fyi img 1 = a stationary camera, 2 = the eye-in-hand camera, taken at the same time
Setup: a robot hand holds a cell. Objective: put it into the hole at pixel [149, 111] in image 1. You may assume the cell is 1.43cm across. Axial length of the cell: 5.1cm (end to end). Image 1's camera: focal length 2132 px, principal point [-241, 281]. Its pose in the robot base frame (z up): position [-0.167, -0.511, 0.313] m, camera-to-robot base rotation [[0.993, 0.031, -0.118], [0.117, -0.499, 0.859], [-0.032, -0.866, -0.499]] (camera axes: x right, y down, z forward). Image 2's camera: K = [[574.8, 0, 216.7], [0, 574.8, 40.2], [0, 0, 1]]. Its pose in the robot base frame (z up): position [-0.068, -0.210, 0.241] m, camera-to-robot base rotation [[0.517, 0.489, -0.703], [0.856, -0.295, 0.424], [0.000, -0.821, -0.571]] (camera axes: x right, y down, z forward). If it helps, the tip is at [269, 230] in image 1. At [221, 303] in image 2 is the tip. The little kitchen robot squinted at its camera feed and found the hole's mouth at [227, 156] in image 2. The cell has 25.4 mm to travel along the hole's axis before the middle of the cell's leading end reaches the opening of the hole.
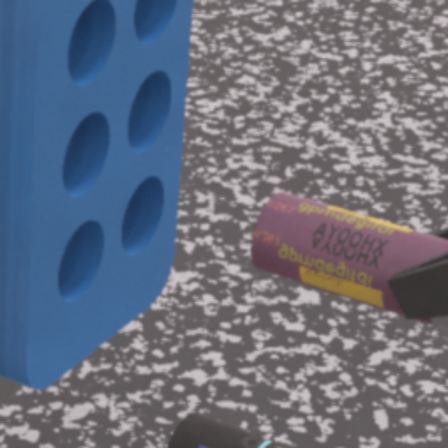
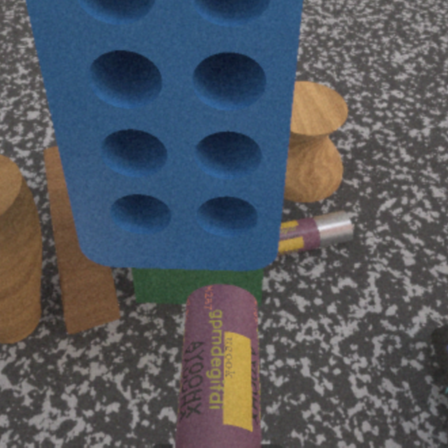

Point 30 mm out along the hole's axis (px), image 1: [303, 156]
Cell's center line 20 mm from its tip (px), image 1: [375, 263]
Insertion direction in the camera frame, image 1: [-0.77, -0.30, 0.57]
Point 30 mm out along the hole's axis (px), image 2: [225, 279]
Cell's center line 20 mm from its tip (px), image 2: [219, 412]
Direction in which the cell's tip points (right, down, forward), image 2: [0.03, -0.57, 0.82]
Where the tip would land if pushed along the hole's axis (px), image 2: [224, 202]
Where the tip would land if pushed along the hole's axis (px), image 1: [142, 190]
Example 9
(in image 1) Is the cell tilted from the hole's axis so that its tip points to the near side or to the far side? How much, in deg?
0°
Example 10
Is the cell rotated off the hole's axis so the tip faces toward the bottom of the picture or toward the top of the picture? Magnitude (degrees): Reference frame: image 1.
0°
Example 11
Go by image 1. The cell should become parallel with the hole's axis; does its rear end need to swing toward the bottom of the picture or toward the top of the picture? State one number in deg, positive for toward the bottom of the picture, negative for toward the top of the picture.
0
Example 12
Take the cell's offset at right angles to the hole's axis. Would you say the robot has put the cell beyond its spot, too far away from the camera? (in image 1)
Yes
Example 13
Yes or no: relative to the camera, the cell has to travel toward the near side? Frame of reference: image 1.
Yes
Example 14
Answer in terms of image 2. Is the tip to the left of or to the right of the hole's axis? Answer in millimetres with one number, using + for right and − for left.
-1
